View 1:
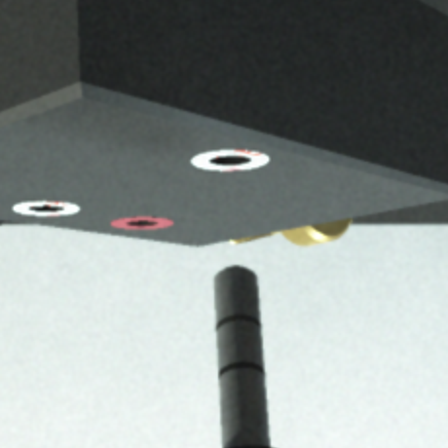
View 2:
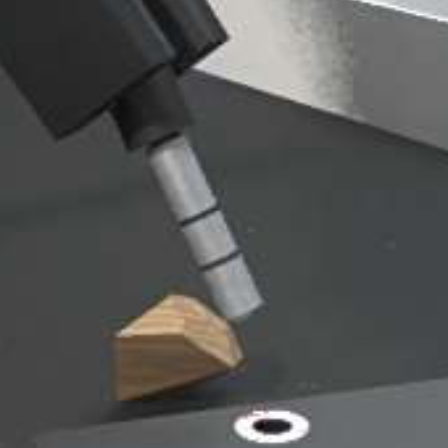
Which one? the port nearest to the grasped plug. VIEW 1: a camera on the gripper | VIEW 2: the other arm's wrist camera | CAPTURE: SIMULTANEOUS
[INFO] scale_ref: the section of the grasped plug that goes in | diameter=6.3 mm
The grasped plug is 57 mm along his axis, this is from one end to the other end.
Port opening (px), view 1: (230, 160)
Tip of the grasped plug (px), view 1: (235, 274)
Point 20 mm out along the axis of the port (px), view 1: (235, 296)
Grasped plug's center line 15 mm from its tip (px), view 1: (241, 364)
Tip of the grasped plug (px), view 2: (246, 316)
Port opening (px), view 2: (272, 426)
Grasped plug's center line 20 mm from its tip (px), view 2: (190, 197)
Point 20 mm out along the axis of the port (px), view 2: (274, 305)
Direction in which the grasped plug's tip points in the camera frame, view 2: [0.41, 0.91, 0.10]
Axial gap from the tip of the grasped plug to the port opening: 17 mm
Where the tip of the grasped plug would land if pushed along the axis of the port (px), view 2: (245, 421)
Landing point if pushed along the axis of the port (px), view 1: (230, 152)
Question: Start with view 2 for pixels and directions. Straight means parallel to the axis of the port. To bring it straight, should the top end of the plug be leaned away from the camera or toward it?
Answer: Lean it 14 degrees toward the camera.
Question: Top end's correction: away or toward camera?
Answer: toward
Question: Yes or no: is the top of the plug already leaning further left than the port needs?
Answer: yes
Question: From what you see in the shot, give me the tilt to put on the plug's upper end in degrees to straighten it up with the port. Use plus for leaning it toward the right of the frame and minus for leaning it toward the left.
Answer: 26°
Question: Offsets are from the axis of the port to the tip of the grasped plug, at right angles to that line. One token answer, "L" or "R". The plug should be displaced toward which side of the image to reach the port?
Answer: R
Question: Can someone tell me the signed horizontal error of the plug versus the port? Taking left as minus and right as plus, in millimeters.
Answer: -4 mm
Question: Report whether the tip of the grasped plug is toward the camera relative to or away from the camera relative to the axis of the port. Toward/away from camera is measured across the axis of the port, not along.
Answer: Away
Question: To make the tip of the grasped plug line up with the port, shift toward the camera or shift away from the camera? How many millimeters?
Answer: 2 mm toward
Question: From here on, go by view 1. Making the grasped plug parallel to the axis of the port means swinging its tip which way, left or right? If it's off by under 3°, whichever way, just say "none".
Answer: none
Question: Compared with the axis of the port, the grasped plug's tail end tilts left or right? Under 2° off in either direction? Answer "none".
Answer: none
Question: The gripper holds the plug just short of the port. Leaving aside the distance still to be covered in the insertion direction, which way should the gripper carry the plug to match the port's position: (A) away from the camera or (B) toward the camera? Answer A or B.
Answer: A
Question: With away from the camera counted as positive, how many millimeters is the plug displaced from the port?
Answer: -5 mm
